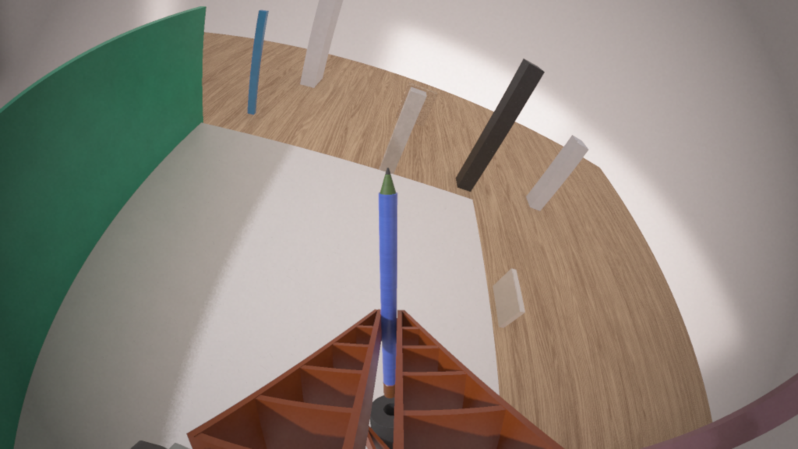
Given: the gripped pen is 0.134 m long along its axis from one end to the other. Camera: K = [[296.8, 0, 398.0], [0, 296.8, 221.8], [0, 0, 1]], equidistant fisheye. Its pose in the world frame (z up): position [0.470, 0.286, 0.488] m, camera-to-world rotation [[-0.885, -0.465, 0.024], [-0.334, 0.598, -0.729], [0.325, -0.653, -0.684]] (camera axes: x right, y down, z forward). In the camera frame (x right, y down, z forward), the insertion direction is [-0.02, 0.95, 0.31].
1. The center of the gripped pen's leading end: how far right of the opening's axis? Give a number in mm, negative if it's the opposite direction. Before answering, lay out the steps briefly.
Leading end at (390, 394), opening at (391, 409)
Gap along the axis ≈ 11.4 mm
Pushed straight in, it lands at (390, 404)
Its miss has a component of 1.6 px left
Scale that way ≈ 1.58 px/mm
Offset = 1.6 / 1.58 = 1.0 mm
=> -1.0

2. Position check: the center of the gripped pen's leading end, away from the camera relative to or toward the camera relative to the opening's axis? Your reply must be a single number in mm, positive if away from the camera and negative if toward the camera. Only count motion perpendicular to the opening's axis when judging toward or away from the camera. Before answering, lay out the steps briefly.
Leading end at (390, 394), opening at (391, 409)
Gap along the axis ≈ 11.4 mm
Pushed straight in, it lands at (390, 404)
Its miss has a component of 4.6 px away from the camera
Scale that way ≈ 1.2 px/mm
Offset = 4.6 / 1.2 = 3.8 mm
=> +3.8

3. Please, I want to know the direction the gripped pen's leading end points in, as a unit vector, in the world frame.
[-0.43, 0.35, -0.83]

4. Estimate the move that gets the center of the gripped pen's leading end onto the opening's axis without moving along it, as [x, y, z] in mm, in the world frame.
[-1.6, 3.0, 2.1]

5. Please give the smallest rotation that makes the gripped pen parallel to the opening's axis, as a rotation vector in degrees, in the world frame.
[0, -1, 0]

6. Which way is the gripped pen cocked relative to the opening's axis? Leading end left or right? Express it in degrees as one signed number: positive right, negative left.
+1

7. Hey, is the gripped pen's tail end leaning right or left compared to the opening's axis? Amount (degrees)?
left, 1 degree
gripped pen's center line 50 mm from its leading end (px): (389, 334)
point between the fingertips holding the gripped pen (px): (389, 324)
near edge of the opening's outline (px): (391, 415)
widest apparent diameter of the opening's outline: 17 px
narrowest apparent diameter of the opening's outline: 13 px
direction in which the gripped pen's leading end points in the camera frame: [-0.01, 0.95, 0.31]
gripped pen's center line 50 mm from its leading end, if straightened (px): (390, 335)
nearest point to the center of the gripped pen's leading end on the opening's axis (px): (391, 399)
